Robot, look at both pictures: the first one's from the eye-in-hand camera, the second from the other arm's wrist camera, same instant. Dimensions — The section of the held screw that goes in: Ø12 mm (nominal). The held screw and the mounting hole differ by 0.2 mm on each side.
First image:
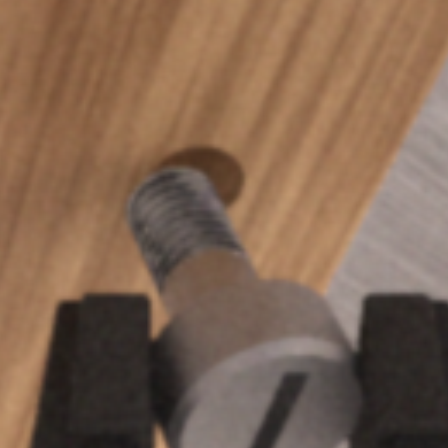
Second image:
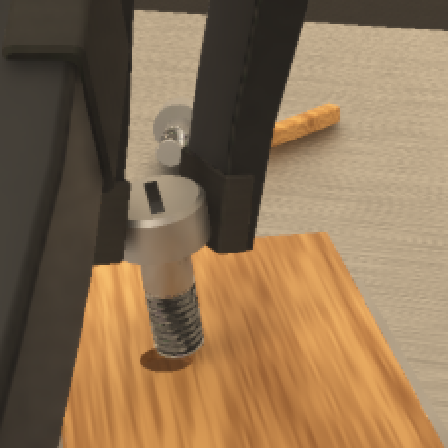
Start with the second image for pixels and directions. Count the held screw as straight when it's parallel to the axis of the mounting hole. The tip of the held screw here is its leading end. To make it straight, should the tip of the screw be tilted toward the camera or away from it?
The tip should be tilted 6° toward the camera.
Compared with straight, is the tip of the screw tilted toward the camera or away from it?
The tip is tilted 6° away from the camera.
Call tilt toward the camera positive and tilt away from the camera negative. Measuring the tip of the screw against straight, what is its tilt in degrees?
-6°
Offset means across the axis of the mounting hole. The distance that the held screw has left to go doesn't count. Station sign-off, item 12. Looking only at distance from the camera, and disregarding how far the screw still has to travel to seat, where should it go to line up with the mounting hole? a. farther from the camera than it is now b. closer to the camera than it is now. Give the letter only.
b
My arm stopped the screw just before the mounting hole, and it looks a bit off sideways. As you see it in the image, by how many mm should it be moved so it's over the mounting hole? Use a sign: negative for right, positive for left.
+3 mm
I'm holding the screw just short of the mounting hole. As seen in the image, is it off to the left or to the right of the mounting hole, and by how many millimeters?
To the right, 3 mm
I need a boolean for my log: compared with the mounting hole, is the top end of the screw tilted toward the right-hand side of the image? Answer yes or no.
no
